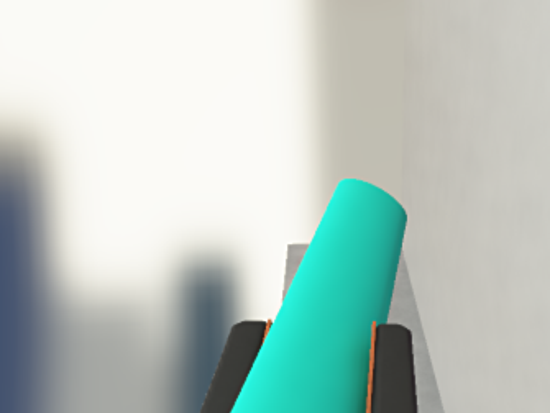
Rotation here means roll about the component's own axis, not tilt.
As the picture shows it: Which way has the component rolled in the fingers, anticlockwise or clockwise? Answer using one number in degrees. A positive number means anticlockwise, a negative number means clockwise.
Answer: -30

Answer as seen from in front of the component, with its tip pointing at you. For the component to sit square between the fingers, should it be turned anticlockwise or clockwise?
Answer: Clockwise

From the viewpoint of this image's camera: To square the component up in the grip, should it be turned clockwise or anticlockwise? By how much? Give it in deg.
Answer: 30° anticlockwise

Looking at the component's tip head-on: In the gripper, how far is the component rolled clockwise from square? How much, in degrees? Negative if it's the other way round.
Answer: -30
